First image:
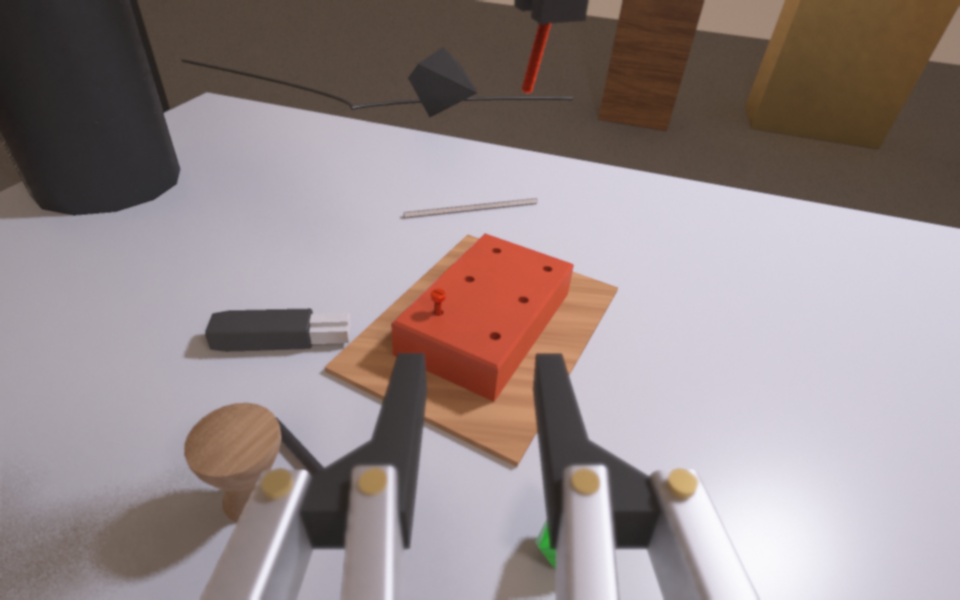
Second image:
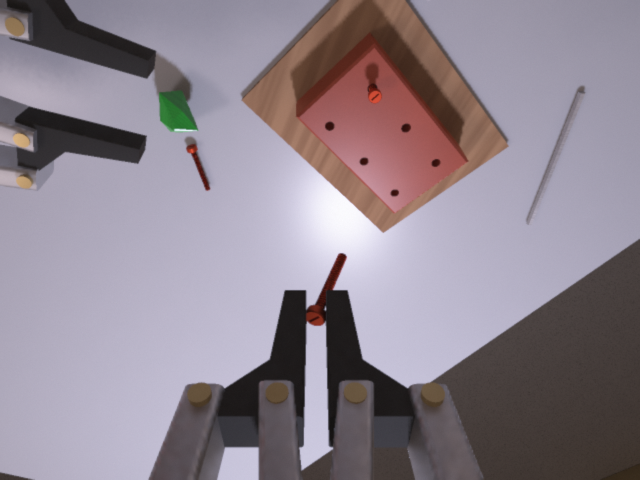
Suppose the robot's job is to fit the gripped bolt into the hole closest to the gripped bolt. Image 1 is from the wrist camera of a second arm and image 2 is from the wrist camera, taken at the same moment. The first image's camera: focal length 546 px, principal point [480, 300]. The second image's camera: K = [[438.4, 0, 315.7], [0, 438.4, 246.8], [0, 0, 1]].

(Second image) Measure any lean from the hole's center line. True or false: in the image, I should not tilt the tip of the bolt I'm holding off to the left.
False
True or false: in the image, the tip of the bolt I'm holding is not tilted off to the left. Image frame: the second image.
True
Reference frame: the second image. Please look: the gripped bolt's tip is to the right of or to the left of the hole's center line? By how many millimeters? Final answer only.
0.2 mm left
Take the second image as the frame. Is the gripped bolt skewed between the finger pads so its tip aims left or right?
Right
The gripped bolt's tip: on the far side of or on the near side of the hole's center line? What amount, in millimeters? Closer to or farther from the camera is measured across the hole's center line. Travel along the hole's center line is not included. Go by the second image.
1.3 mm to the far side
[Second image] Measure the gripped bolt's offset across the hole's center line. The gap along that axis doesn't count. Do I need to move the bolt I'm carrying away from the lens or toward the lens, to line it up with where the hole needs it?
I need to move it toward the lens.
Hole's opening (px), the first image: [495, 336]
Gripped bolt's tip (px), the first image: [526, 90]
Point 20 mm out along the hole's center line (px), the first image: [499, 294]
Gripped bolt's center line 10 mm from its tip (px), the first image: [535, 56]
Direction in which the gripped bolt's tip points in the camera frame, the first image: [-0.16, 0.51, 0.84]
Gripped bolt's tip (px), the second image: [342, 256]
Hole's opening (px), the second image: [329, 126]
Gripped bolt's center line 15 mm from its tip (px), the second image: [327, 289]
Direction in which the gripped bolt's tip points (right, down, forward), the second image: [0.32, -0.60, 0.74]
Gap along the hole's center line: 90.3 mm
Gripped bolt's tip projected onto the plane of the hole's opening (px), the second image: [329, 128]
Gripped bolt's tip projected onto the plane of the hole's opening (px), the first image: [498, 335]
